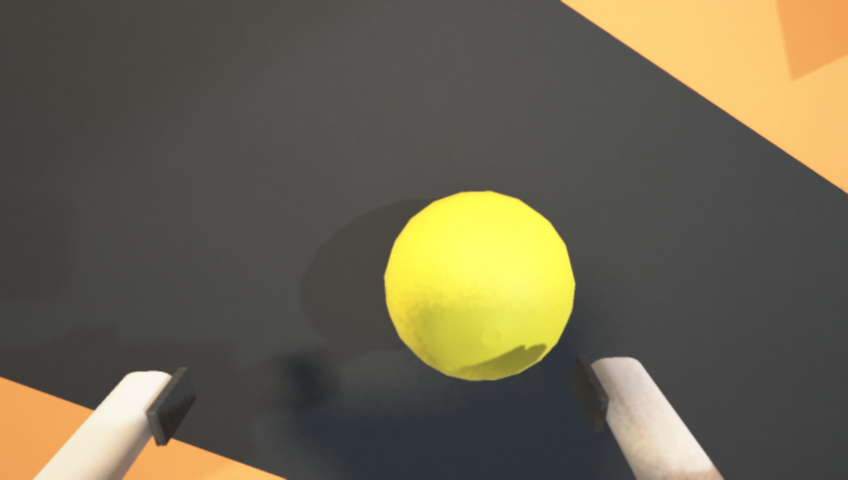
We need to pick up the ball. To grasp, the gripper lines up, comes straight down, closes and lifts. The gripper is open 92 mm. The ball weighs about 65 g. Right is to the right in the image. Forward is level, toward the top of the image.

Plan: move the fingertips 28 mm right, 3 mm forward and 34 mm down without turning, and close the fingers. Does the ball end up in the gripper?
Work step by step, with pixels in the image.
Open fingertips: [332, 298] and [629, 289]
Their height above the table: 36 mm
Way in: clear.
The fingers overlap it by 24 mm from their tips.
Width at the pads: 56 mm
Once gripped, the pads press on it about 10° from head-on.
Weight: about 65 g
Center of mass: [477, 284], 0 mm horizontally from the middle of where it's gripped
The pads can hold that.
Answer: Yes
